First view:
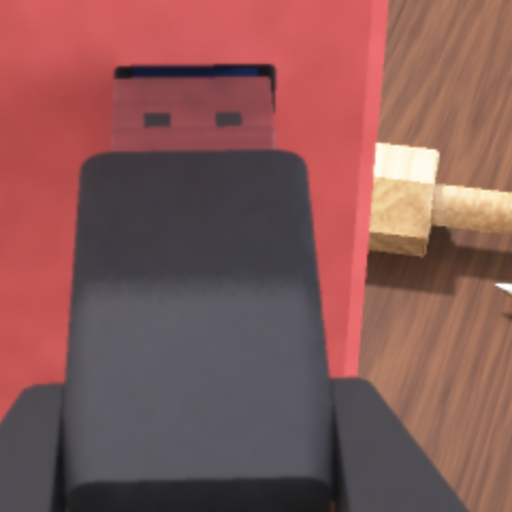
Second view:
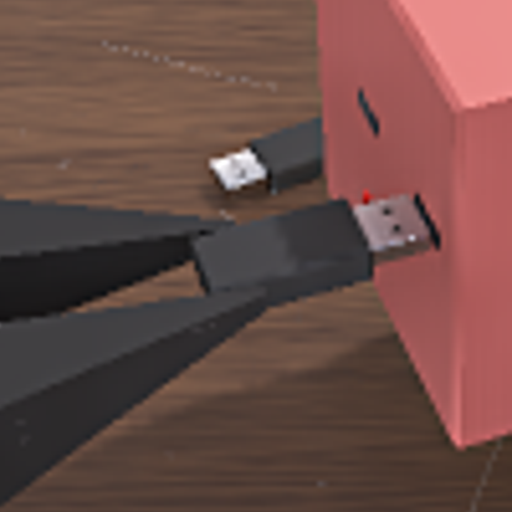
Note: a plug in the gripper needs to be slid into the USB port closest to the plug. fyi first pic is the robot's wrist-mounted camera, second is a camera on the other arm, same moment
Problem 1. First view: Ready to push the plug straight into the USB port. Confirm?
Yes. It's lined up and straight, so slide it straight in.
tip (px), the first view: (192, 100)
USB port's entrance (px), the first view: (195, 91)
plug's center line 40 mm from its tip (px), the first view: (199, 498)
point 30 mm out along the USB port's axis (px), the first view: (201, 362)
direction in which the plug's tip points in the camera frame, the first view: [-0.04, -0.69, 0.73]
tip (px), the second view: (420, 221)
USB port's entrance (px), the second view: (427, 220)
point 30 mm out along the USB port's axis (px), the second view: (274, 262)
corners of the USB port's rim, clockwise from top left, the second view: (415, 189), (439, 233), (439, 252), (415, 208)
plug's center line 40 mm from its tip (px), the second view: (214, 276)
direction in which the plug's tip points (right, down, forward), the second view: [0.93, -0.25, 0.27]
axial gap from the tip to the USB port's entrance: 1.2 mm
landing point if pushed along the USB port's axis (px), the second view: (426, 219)
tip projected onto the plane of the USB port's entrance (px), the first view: (192, 90)

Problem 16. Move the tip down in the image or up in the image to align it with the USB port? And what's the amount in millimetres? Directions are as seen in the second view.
down, 0.3 mm

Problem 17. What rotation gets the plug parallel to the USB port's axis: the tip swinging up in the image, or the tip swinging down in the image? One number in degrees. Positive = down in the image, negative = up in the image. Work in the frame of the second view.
0
